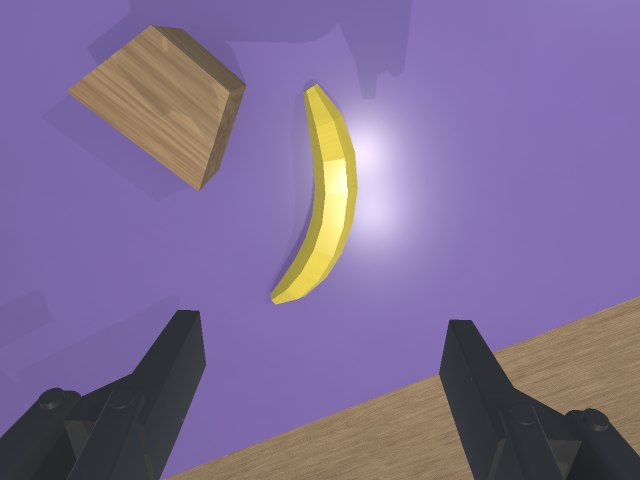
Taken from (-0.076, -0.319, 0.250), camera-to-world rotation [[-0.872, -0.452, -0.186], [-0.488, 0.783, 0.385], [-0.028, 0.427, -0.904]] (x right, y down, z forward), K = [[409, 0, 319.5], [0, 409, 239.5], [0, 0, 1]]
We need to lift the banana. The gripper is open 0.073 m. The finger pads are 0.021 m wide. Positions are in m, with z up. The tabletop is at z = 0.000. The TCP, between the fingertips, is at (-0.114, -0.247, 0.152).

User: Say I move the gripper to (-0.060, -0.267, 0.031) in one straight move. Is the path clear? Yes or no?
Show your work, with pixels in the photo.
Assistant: Path of the gripper's tip: (322, 343) to (256, 125)
Height above the table: 0.152 m to 0.031 m
After 0.122 m, a finger hits the trapezoidal wooden block at (178, 155).
Answer: No

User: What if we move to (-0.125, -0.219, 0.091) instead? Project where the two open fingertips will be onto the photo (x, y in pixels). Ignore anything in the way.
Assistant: (238, 306) and (393, 312)

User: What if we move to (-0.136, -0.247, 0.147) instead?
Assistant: (269, 358) and (495, 366)

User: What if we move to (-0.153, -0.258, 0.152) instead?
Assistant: (332, 366) and (567, 375)

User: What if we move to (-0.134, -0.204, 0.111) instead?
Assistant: (235, 364) and (400, 370)

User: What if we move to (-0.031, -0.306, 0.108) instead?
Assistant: (65, 4) and (303, 9)

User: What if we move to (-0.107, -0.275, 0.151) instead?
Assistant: (217, 257) and (482, 266)
